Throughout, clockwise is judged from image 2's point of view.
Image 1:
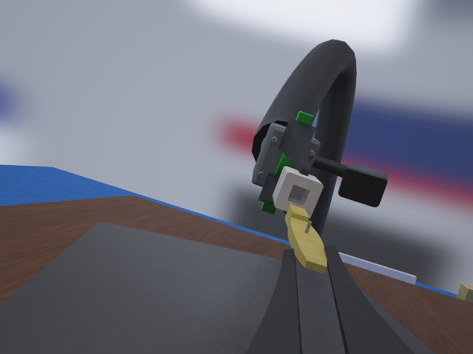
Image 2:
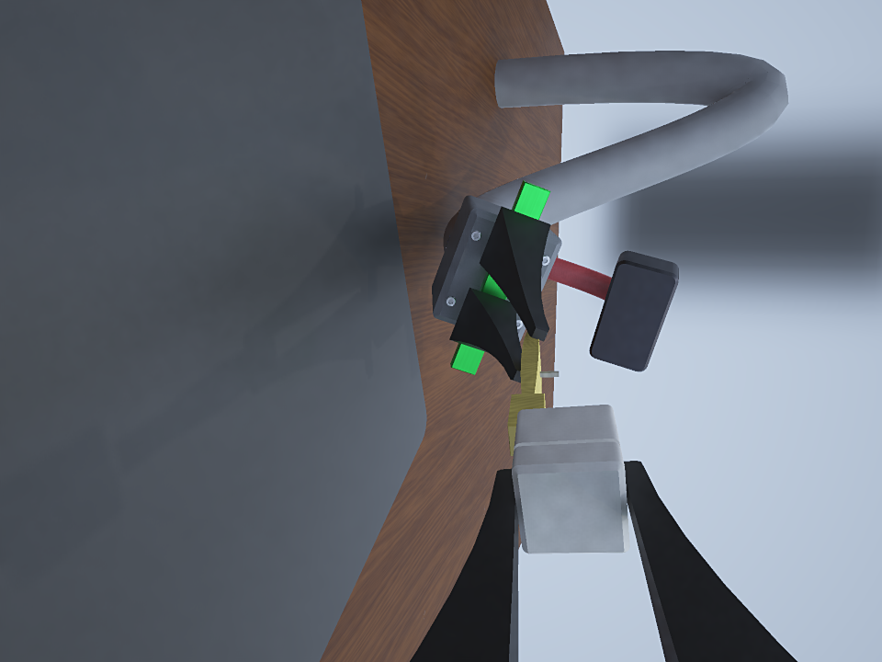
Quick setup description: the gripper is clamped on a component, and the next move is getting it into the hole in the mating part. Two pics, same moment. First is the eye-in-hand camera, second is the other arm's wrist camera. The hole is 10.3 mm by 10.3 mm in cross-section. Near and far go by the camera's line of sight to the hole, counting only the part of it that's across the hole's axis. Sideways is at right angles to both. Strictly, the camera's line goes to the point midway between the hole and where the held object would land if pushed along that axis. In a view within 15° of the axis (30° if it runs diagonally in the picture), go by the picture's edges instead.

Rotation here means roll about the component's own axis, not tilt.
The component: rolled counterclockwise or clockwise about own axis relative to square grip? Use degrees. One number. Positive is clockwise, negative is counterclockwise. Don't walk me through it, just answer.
-26
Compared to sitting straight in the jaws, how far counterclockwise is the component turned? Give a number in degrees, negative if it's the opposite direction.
26
